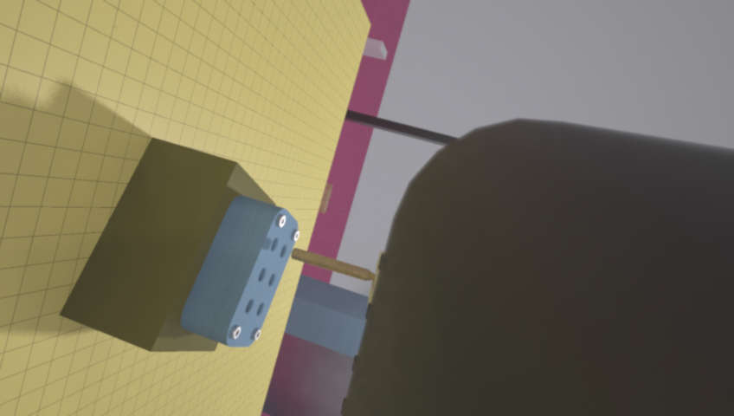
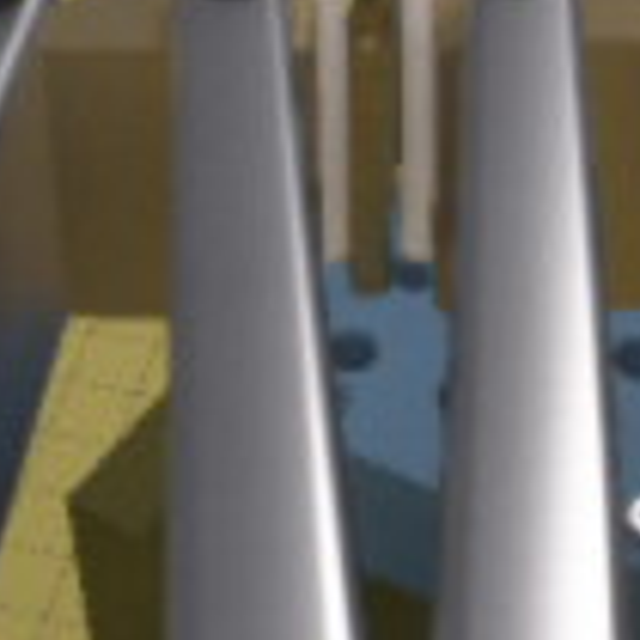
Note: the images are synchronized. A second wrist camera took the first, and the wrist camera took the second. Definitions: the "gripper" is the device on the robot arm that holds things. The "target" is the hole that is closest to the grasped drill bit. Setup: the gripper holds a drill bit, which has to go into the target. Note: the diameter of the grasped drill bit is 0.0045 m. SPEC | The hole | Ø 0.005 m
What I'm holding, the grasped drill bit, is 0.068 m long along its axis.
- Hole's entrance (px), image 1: (274, 244)
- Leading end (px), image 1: (292, 252)
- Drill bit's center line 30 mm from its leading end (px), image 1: (366, 275)
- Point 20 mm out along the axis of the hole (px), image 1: (322, 260)
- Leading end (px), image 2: (370, 284)
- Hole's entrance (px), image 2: (350, 349)
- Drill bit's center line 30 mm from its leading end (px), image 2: (368, 32)
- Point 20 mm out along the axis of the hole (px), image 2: (350, 203)
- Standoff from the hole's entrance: 7.1 mm
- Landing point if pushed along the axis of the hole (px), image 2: (369, 334)
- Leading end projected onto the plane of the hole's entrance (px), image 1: (276, 247)
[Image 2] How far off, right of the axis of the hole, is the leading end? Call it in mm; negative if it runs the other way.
1.8
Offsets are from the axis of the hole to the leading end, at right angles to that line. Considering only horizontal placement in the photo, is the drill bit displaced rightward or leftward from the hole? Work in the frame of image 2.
It's displaced rightward.
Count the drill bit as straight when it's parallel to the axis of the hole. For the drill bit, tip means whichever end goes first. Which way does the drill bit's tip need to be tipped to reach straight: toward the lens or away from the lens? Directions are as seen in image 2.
Away from the lens, by 3°.
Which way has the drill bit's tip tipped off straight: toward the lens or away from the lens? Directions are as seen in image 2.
Toward the lens, by 3°.
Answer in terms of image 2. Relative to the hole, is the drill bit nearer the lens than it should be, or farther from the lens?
Farther
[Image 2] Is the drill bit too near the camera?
No
